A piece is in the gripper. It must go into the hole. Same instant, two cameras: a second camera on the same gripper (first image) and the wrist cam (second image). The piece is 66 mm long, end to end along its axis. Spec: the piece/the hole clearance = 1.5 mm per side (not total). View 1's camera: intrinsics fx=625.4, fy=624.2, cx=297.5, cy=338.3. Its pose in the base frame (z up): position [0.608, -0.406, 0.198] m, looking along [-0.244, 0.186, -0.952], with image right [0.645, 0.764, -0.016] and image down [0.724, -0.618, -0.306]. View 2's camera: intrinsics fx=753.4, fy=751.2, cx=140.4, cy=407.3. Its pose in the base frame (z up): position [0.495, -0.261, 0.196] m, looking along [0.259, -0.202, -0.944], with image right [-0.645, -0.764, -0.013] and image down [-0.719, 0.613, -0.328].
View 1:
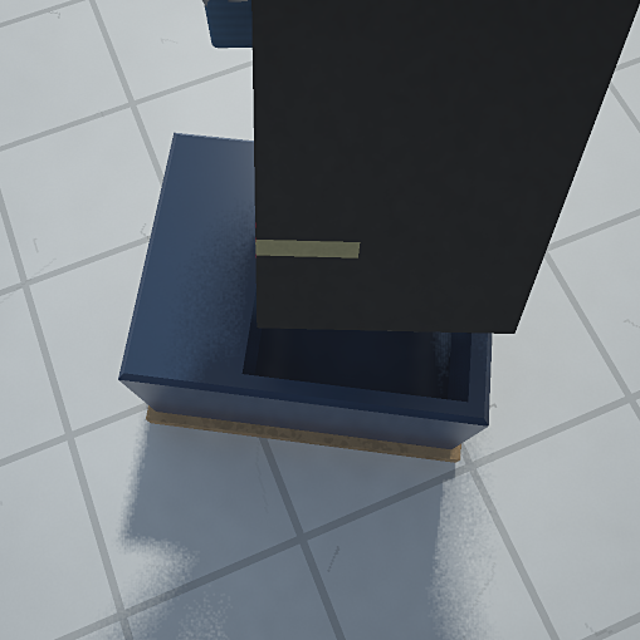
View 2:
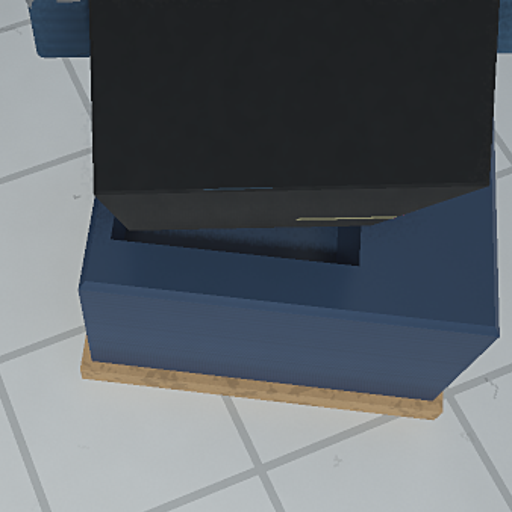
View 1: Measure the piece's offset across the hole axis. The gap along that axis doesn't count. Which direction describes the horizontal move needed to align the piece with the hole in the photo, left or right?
Left
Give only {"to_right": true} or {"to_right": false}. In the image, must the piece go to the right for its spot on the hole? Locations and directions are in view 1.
{"to_right": false}
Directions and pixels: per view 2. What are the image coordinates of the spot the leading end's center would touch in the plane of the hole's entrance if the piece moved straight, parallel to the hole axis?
(241,151)
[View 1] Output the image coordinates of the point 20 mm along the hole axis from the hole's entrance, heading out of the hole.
(372,249)
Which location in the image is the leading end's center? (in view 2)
(249,102)
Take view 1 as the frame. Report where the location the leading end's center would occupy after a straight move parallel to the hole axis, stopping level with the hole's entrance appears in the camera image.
(368,282)
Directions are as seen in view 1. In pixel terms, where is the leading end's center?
(374,255)
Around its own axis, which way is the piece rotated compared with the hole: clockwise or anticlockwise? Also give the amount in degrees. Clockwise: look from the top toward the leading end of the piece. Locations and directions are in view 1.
anticlockwise, 7 degrees
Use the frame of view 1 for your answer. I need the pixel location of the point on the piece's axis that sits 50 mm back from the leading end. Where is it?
(407,29)
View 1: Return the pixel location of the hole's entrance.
(365,283)
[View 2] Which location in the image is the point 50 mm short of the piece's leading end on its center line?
(277,22)
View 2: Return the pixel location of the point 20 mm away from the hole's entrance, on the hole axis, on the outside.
(255,88)
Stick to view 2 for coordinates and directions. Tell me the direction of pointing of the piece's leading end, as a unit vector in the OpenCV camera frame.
[0.06, -0.16, 0.99]
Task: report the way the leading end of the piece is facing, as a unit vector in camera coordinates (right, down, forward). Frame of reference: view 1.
[-0.03, 0.72, 0.69]
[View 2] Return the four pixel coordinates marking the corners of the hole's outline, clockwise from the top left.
(142,46), (367,67), (359,266), (110,239)
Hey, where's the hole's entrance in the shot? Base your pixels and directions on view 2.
(244,150)
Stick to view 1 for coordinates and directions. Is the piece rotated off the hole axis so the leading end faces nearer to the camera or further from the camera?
nearer
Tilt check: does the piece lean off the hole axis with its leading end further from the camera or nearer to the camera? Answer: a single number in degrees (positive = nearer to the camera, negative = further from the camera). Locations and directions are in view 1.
28
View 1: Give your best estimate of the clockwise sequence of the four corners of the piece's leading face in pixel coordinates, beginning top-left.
(266,193), (464,198), (514,335), (256,329)
